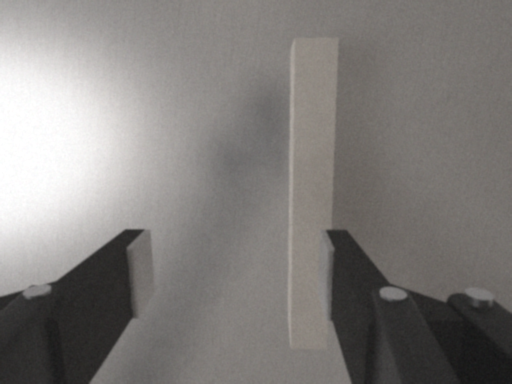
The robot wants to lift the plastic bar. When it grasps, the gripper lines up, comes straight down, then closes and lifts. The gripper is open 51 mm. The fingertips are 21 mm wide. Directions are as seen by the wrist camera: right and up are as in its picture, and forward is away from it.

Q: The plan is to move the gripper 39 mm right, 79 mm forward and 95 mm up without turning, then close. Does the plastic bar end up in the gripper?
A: Yes

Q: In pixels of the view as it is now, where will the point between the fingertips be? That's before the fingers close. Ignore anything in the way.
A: (318, 50)
